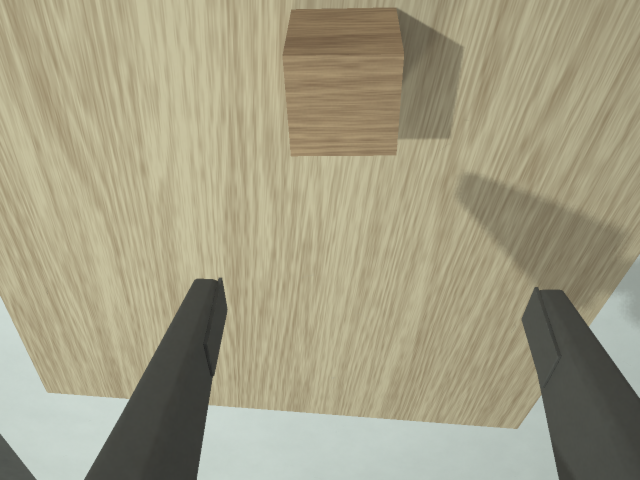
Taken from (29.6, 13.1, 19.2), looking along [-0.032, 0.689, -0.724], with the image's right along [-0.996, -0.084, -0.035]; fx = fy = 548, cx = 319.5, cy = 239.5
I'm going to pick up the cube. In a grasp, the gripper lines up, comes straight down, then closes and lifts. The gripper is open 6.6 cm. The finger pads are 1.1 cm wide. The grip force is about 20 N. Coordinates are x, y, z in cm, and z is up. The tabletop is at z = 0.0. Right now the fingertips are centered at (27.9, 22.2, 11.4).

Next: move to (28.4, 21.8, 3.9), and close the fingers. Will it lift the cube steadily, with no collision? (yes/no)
no

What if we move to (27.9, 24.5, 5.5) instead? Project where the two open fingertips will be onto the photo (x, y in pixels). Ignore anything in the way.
(256, 203) and (459, 208)

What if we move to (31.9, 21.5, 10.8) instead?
(39, 238) and (344, 247)
